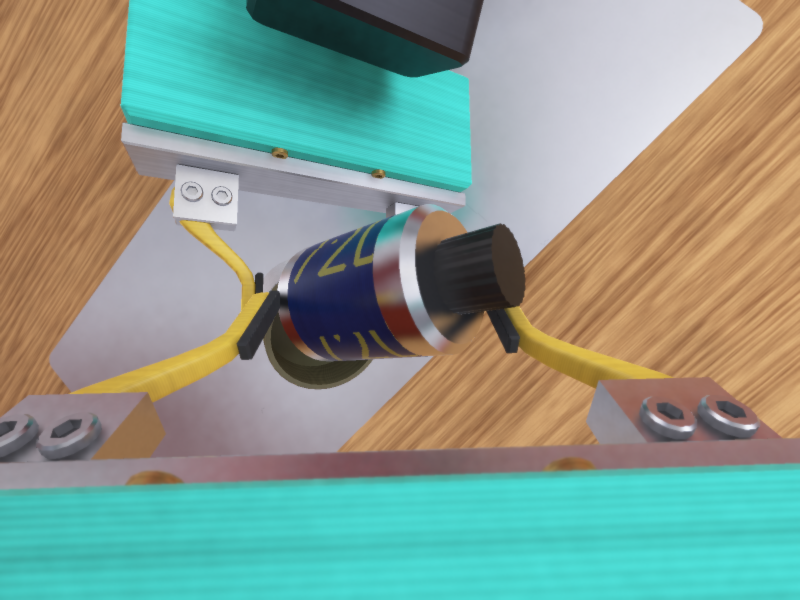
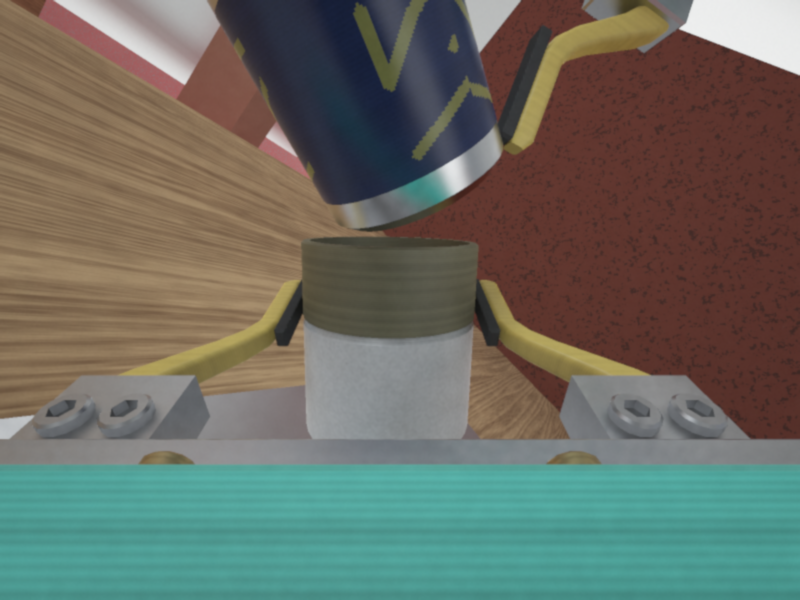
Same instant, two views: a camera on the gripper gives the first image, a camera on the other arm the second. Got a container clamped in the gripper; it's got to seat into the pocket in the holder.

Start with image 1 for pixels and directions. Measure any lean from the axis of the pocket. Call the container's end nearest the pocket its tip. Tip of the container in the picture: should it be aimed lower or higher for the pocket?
higher

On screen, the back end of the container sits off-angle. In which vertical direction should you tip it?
Down

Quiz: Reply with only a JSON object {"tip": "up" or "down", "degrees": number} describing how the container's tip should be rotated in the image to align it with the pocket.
{"tip": "up", "degrees": 17}

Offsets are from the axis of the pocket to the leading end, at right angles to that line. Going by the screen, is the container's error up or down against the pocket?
The error is up on the screen.

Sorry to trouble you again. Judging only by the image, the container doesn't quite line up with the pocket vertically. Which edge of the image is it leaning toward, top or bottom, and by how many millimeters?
Top, 13 mm

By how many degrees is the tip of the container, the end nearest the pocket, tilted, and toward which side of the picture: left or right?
28° to the left

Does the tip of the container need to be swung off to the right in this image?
Yes.

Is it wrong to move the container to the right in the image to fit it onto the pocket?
No

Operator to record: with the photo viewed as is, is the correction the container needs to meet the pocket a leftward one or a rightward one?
Rightward
